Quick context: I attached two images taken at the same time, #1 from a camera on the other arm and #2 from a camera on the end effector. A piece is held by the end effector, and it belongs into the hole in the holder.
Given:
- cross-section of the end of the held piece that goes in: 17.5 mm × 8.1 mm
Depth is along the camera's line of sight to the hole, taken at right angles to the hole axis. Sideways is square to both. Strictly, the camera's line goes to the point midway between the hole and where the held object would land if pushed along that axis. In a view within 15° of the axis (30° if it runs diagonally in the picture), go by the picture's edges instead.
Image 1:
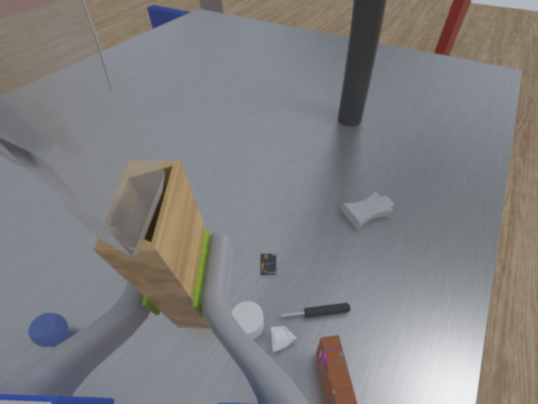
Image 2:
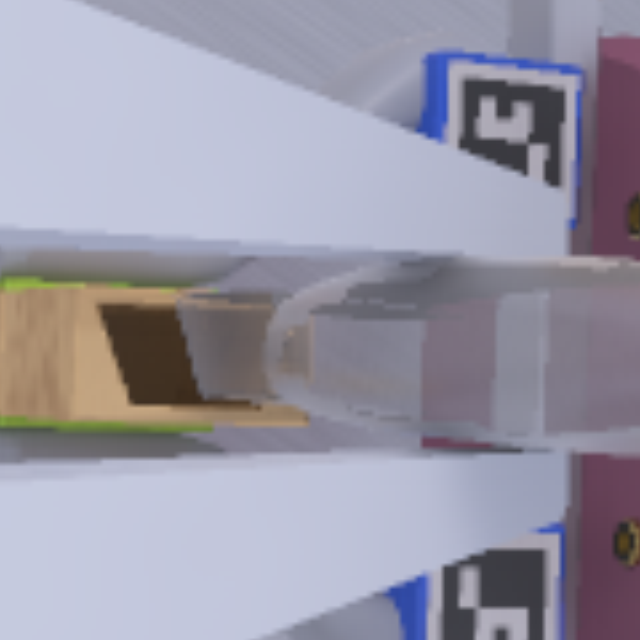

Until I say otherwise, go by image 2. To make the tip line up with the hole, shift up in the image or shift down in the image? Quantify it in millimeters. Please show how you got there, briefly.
Tip at (252, 355), hole at (197, 357)
Gap along the axis ≈ 0.5 mm
Pushed straight in, it lands at (250, 355)
Its miss has a component of 3.0 px up in the image
Scale that way ≈ 11.54 px/mm
Offset = 3.0 / 11.54 = 0.3 mm
Answer: 0.3 mm down
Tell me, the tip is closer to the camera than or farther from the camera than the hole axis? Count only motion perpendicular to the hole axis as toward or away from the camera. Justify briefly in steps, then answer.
Image 2: tip at (252, 355), hole at (197, 357)
Image 1: tip at (134, 219), hole at (140, 199)
Let g be the gap along the axis, d the offset away from image 2's camera, and s the offset downward in image 2
s ≈ -0.3 mm
In image 2 it looks 4.7 mm out along the axis: 0.33 g + 0.94 d = 4.7
In image 1 it looks -2.6 mm out along the axis: 0.67 g - 0.6 d + 0.44 s = -2.6
Solving: g = 0.6 mm, d = 4.8 mm
Answer: farther
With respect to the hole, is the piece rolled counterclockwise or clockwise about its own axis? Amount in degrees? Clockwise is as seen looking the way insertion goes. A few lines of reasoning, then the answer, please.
Across its tip, its midline runs from (248, 390) to (256, 319)
Matched to the hole, that would run from (251, 390) to (253, 319)
So it's rolled about 4° clockwise
Answer: 4 degrees clockwise
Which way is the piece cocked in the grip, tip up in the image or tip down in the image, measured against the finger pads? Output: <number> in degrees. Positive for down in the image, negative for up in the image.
0
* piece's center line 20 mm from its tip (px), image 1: (77, 138)
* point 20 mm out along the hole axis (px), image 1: (89, 118)
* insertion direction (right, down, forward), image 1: [0.02, 0.58, 0.82]
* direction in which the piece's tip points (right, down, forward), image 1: [0.02, 0.58, 0.82]
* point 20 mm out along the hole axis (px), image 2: (282, 358)
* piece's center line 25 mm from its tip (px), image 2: (366, 355)
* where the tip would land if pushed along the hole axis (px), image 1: (135, 220)
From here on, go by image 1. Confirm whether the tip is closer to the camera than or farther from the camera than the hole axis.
closer
